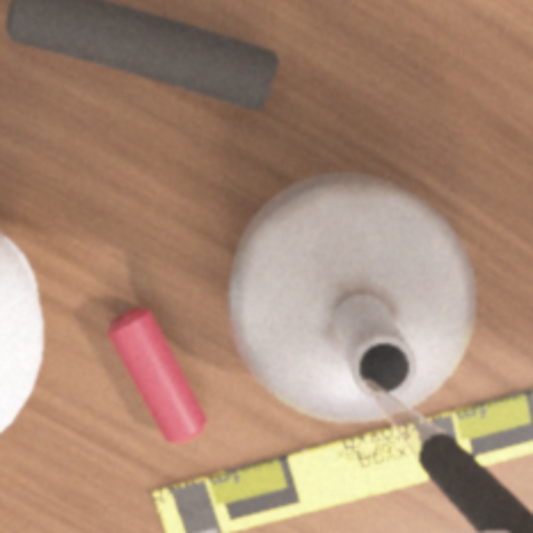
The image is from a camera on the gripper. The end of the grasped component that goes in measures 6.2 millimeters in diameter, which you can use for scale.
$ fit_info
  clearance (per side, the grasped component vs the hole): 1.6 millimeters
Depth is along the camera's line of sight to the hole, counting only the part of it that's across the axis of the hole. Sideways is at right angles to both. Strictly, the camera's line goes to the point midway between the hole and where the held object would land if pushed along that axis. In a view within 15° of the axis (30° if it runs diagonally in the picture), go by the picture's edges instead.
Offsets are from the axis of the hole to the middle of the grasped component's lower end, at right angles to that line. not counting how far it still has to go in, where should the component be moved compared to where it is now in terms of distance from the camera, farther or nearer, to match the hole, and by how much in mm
nearer, 0.7 mm
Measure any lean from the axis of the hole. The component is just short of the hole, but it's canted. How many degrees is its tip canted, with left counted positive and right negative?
+9.0°
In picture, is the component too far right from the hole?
No
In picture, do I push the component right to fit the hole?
Yes
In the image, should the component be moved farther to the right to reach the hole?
Yes
